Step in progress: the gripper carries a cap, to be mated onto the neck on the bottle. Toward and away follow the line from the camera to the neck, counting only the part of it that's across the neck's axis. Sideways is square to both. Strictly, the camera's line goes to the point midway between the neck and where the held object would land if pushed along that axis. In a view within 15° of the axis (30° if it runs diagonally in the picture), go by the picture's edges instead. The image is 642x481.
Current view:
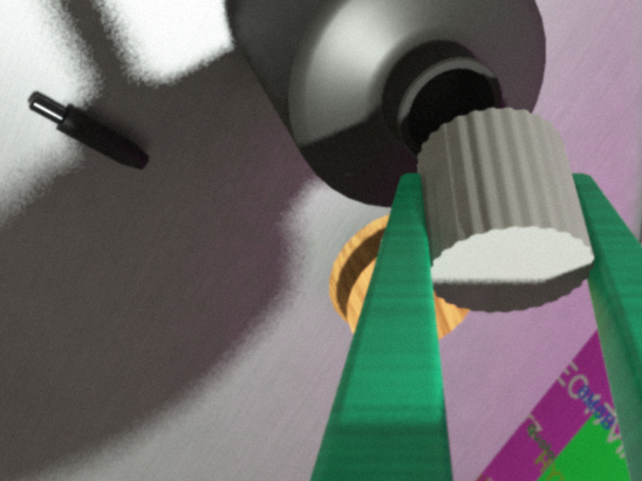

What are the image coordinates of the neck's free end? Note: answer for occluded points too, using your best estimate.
(452, 113)
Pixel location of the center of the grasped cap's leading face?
(489, 158)
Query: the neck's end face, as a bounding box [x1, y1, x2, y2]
[400, 60, 501, 162]
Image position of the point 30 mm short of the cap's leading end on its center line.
(508, 270)
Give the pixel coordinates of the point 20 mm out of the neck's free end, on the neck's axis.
(492, 149)
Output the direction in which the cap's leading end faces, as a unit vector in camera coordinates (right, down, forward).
[0.00, -0.79, 0.61]
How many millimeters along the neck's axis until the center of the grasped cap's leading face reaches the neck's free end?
12.5 mm
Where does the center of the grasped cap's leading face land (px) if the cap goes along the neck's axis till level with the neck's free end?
(464, 136)
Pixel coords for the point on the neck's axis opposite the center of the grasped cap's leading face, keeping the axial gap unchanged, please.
(476, 135)
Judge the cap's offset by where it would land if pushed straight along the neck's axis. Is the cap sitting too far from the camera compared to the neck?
Yes
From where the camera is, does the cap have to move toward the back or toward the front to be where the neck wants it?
front
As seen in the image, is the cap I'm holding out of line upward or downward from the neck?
downward
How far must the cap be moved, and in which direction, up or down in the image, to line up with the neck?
2.0 mm up
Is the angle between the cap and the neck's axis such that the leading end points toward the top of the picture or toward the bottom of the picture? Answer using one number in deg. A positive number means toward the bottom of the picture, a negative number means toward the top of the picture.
-27
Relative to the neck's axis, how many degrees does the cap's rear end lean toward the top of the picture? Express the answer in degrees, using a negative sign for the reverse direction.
-27
